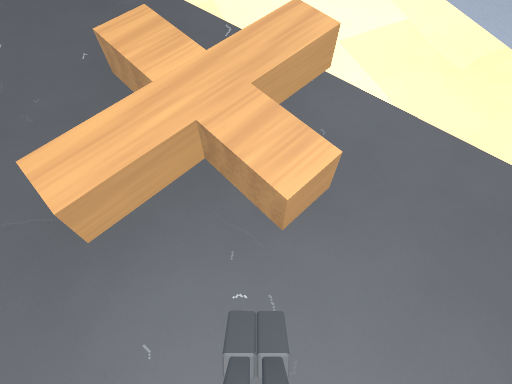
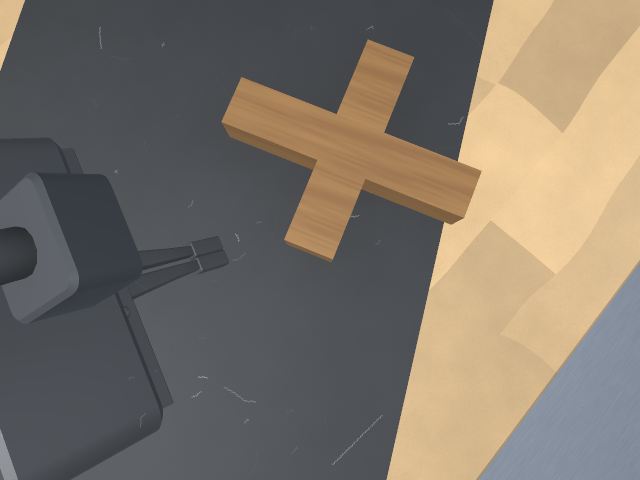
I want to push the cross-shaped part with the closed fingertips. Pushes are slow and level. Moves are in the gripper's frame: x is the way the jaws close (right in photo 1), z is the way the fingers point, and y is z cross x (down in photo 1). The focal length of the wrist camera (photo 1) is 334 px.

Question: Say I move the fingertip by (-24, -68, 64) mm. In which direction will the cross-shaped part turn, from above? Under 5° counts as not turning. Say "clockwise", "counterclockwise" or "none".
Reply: none

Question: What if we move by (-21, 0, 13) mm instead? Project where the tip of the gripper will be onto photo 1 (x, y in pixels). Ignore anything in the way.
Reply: (193, 296)

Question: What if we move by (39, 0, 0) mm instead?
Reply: (391, 321)
